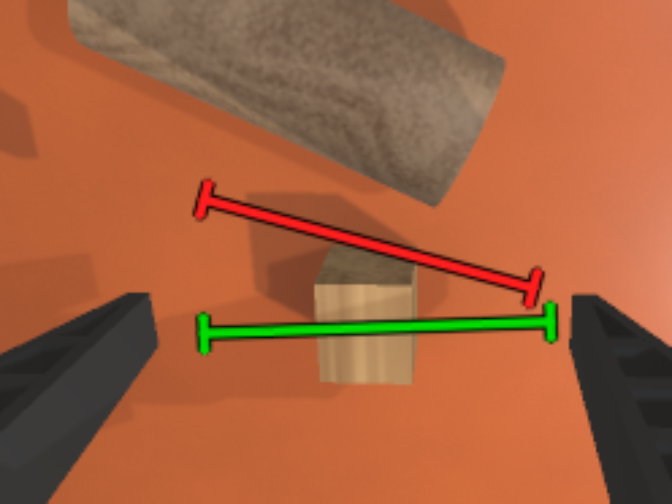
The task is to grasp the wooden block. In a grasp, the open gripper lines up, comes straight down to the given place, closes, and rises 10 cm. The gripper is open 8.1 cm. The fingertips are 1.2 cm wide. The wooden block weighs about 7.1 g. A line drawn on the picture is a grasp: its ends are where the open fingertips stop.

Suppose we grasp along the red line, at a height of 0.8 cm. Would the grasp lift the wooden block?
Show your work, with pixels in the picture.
Open fingertips: (204, 199) and (533, 288)
Way in: clear.
The fingers overlap it by 1.3 cm from their tips.
They meet a corner or a slope.
That's too steep for friction to hold.
Answer: No.
